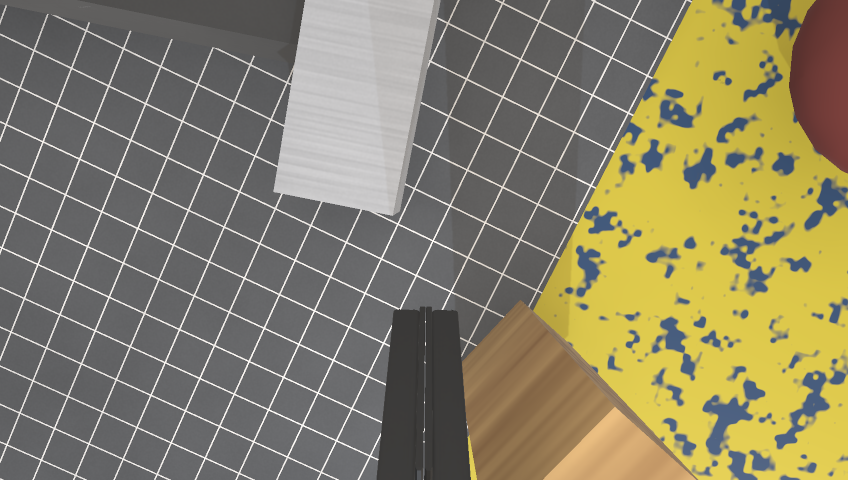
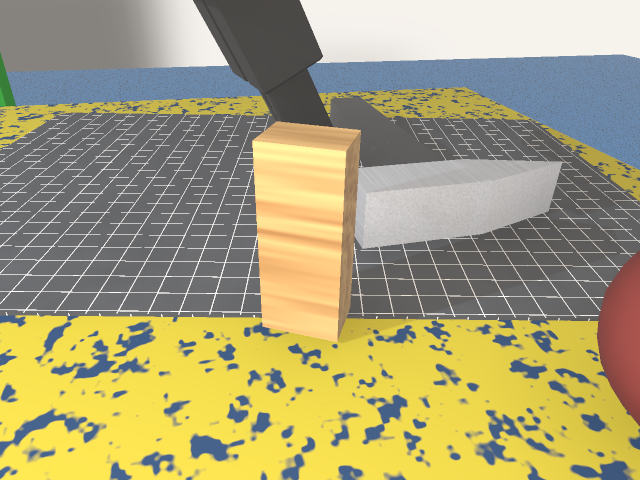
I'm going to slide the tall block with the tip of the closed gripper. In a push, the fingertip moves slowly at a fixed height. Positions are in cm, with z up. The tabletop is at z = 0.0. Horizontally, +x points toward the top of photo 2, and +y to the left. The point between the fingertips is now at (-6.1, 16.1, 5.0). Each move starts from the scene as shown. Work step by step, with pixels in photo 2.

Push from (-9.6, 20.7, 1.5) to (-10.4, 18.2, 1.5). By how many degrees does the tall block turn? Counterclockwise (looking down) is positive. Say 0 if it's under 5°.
Center of mass: (308, 235)
Path: (208, 285) to (270, 297)
Looking along the push, its line passes 1.0 cm right of the center of mass.
Pushing on the right turns it counterclockwise.
Answer: 24

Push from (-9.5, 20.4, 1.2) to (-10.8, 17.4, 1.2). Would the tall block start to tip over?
Center of mass: (308, 235)
Path: (218, 288) to (290, 309)
The push is 1.2 cm up, and the edge of the base is 1.6 cm past the center of mass.
Tipping takes table friction over about 1.3, and most tables have less.
Answer: No.
